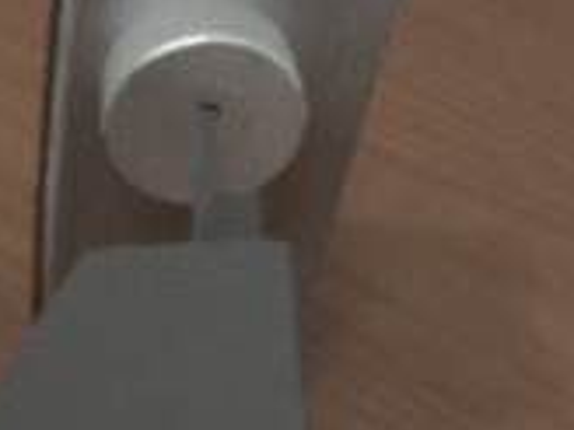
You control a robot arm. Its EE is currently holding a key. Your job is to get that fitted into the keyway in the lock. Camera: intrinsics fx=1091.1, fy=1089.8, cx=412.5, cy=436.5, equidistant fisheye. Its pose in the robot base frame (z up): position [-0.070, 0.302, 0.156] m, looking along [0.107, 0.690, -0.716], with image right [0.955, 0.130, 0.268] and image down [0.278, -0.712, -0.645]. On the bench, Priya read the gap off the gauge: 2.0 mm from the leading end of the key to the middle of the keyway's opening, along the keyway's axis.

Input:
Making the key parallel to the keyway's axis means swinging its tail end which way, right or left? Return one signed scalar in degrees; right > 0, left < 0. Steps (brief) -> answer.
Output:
Tip at (204, 115)
20 mm back along its center line: (207, 206)
If it were straight, that would be at (222, 215)
The difference has a component of 13.2 px left
At about 9.16 px/mm, that's 13.2 / 9.16 = 1.4 mm
Its tail end leans asin(1.4 / 20) = 4° that way, so its tip points right
Answer: +4
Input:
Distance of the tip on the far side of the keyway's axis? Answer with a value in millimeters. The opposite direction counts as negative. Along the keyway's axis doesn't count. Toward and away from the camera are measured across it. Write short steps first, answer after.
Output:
Tip at (204, 115), keyway at (206, 125)
Gap along the axis ≈ 2.0 mm
Pushed straight in, it lands at (203, 106)
Its miss has a component of 19.6 px to the near side
Scale that way ≈ 6.5 px/mm
Offset = 19.6 / 6.5 = 3.0 mm
Answer: -3.0
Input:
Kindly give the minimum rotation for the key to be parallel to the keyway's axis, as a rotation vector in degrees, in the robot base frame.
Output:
[3, 1, 5]
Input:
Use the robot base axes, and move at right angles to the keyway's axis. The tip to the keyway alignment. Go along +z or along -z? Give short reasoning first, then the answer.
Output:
Move right ≈ 0.0 mm, along [0.89, 0.36, 0.29]
Move to the far side ≈ 3.0 mm, along [0.27, 0.11, -0.96]
z: 0.0 × 0.29 + 3.0 × -0.96 = -2.9 mm
Answer: -z
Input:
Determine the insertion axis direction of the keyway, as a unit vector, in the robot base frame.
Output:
[-0.38, 0.93, 0.00]
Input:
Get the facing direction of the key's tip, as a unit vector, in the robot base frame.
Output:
[-0.29, 0.96, -0.05]
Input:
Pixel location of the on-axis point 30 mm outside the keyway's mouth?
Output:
(234, 283)
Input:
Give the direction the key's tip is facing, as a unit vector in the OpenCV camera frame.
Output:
[-0.16, -0.73, 0.67]
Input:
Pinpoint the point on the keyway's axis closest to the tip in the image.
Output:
(207, 135)
